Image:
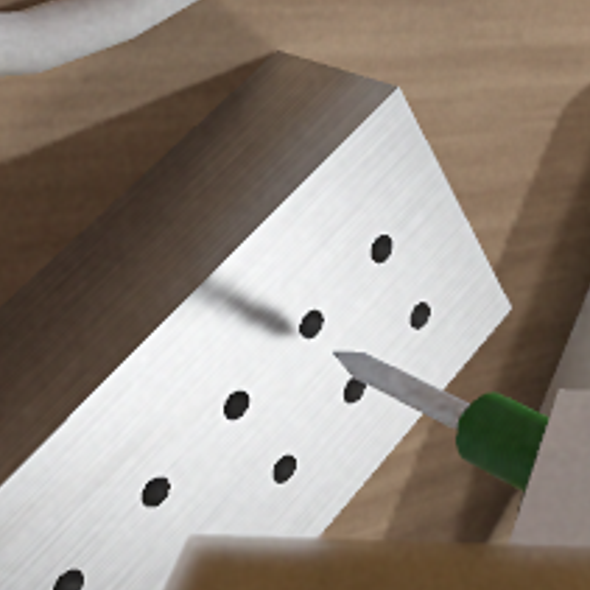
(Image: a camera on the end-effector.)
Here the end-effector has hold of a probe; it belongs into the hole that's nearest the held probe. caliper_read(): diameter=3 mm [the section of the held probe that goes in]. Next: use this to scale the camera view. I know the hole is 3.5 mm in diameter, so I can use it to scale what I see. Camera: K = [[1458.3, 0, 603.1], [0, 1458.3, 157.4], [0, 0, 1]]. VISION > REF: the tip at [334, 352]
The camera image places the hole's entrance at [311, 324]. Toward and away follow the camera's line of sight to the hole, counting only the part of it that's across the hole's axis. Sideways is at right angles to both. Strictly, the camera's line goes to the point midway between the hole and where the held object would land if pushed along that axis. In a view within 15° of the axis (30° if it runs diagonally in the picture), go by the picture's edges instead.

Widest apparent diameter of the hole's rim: 32 px
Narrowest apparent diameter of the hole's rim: 22 px
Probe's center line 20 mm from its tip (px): [455, 413]
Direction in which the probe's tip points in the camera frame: [-0.74, -0.23, 0.63]
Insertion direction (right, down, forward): [-0.77, -0.24, 0.60]
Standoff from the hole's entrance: 4 mm

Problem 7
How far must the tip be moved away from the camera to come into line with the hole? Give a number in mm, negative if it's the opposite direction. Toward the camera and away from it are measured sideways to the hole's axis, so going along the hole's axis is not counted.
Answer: -2

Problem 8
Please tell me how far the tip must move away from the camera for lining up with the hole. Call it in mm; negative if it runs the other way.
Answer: -2

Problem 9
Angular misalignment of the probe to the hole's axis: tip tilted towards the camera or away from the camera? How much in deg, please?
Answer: 2° away

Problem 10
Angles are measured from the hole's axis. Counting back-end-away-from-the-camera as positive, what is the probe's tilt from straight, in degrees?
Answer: -2 degrees
